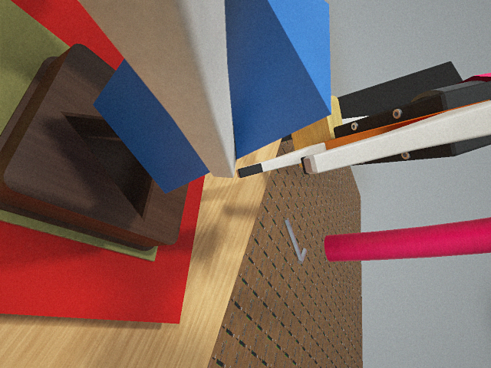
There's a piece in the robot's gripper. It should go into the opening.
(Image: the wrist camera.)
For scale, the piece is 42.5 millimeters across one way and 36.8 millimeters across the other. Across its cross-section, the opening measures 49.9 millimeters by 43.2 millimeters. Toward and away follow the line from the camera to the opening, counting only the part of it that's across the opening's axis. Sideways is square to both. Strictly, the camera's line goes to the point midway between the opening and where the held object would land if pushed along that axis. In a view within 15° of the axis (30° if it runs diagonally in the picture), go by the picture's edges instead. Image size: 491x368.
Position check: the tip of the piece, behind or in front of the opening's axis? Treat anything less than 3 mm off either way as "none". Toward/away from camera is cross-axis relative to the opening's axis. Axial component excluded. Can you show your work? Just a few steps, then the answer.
Leading end at [152, 137], opening at [131, 153]
Gap along the axis ≈ 13.7 mm
Pushed straight in, it lands at [132, 145]
Its miss has a component of 4.0 px away from the viewer
Scale that way ≈ 1.82 px/mm
Offset = 4.0 / 1.82 = 2.2 mm
Answer: none
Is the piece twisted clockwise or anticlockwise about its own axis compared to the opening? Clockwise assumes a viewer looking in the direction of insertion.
Clockwise
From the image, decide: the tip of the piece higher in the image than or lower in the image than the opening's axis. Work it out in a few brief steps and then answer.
Leading end at [152, 137], opening at [131, 153]
Gap along the axis ≈ 13.7 mm
Pushed straight in, it lands at [132, 145]
Its miss has a component of 7.6 px toward the top of the picture
Scale that way ≈ 2.33 px/mm
Offset = 7.6 / 2.33 = 3.3 mm
Answer: Higher
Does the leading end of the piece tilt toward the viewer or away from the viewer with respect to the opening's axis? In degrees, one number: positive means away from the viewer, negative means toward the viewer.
10
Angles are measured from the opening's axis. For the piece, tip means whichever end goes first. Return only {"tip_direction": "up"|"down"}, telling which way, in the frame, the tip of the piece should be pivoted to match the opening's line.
{"tip_direction": "up"}
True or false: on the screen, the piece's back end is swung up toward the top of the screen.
True
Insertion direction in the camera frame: [-0.84, 0.17, 0.51]
